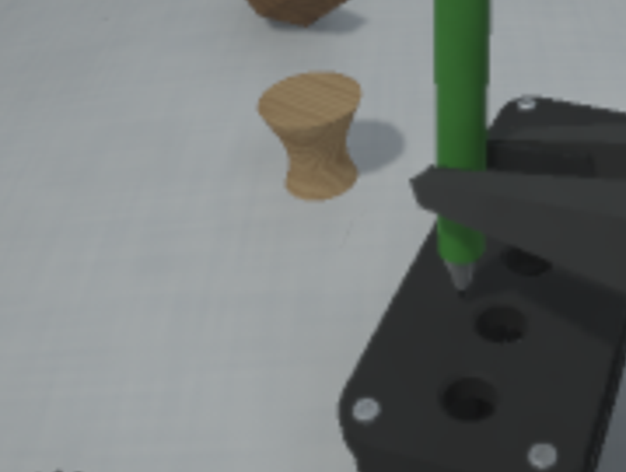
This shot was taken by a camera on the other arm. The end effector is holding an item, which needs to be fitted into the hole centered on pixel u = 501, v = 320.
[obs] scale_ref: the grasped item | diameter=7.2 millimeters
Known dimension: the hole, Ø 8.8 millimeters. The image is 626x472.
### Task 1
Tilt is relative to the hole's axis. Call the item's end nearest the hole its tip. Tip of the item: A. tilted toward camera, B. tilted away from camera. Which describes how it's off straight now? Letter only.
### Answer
B
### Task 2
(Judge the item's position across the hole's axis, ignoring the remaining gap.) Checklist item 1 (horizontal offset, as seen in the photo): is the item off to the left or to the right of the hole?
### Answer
Left
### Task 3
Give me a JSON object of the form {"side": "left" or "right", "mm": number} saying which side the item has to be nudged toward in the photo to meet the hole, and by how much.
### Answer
{"side": "right", "mm": 6.7}
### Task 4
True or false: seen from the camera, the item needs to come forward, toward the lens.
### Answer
True
